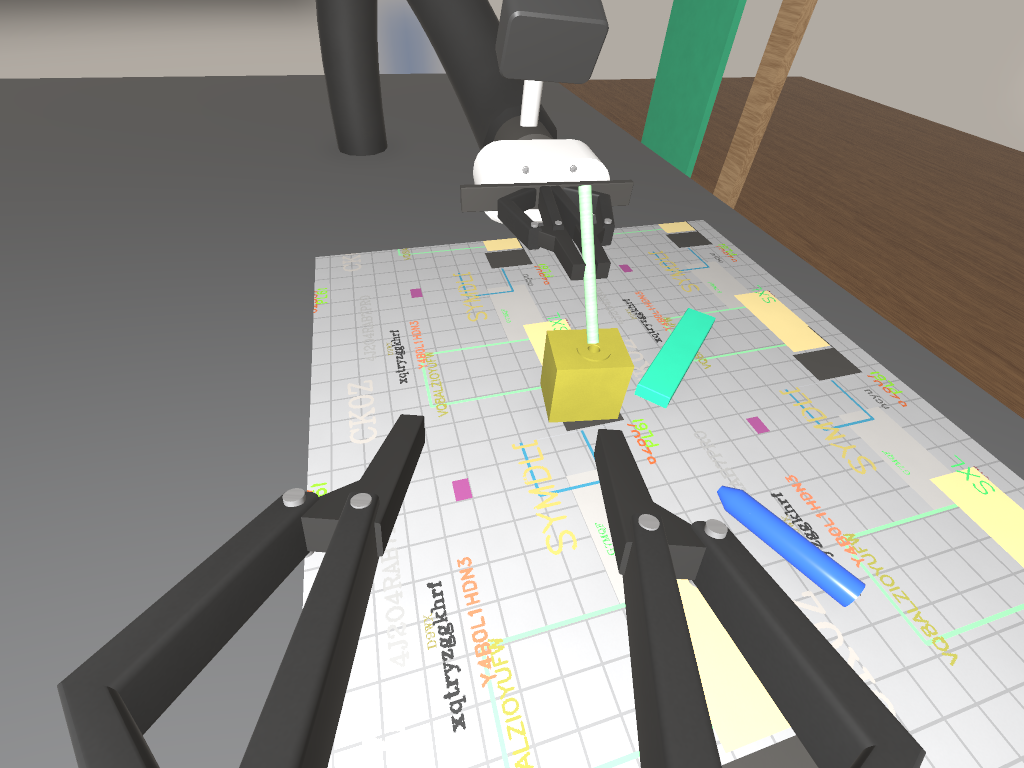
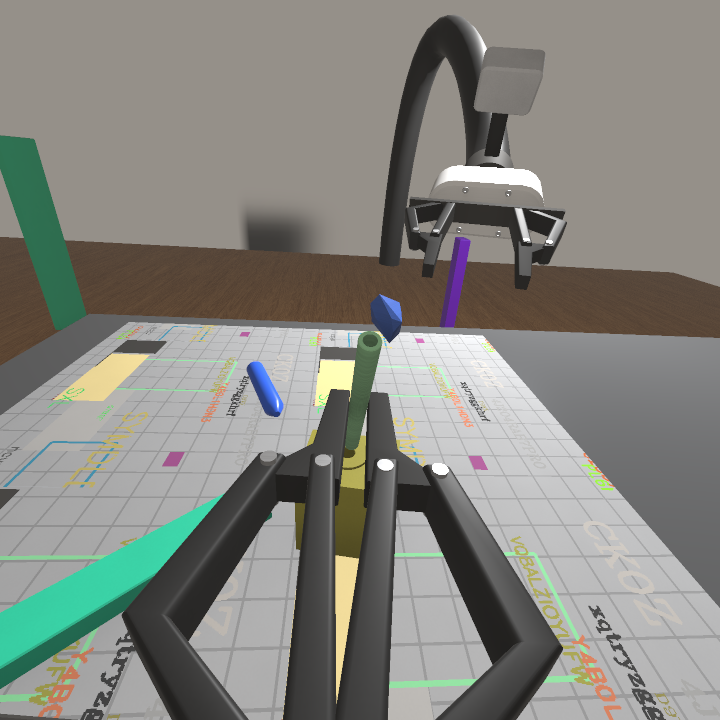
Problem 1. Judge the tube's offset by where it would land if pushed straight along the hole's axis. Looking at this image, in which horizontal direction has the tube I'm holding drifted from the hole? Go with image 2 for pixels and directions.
To the right.

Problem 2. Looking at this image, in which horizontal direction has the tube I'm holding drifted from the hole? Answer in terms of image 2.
To the right.

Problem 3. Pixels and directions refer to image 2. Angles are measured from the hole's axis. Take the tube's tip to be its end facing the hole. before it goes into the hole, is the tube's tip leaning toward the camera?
no

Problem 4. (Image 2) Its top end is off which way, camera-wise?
Toward the camera.

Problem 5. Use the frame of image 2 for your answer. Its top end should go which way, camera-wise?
Away from the camera.

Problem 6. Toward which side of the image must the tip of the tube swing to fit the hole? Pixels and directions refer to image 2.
Right
